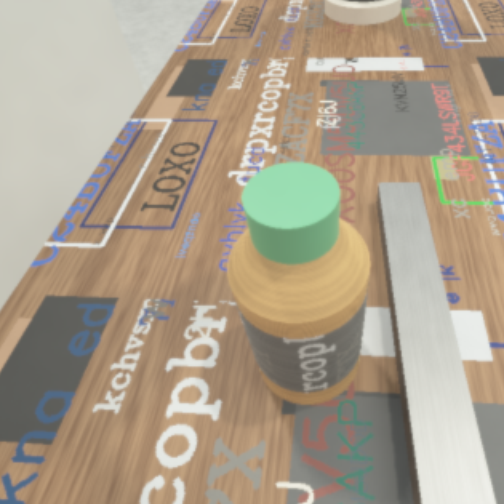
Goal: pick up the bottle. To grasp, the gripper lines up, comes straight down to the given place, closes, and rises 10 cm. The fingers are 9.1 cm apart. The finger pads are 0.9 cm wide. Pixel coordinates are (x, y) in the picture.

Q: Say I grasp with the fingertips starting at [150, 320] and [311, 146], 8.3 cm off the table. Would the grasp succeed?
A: No
